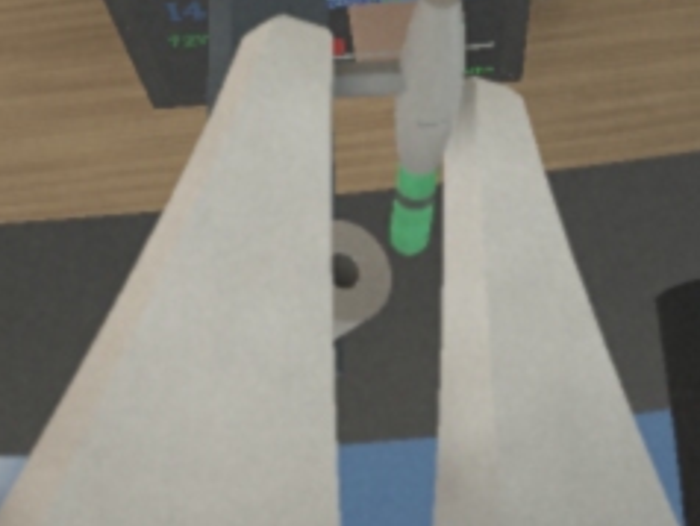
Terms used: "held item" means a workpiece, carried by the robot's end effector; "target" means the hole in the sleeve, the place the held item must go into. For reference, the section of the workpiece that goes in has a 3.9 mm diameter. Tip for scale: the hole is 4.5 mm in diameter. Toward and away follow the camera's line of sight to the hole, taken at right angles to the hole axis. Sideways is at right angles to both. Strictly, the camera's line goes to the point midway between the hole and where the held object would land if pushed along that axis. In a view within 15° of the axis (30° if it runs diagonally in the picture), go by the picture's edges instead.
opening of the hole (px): [343, 270]
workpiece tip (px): [408, 241]
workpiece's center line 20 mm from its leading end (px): [425, 117]
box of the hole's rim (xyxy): [326, 252, 359, 288]
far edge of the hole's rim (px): [355, 261]
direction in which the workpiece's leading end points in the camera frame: [-0.04, 0.75, 0.66]
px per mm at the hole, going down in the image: 8.4
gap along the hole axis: 15.8 mm
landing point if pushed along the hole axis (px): [343, 286]
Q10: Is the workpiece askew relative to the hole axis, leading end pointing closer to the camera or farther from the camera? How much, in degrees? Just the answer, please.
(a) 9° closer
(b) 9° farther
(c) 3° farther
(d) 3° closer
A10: b
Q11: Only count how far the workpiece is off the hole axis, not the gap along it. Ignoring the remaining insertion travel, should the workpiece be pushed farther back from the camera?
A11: Yes.
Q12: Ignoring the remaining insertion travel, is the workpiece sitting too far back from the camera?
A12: No.
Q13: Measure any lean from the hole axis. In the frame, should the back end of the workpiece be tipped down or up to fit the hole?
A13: down
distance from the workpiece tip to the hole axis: 2.1 mm
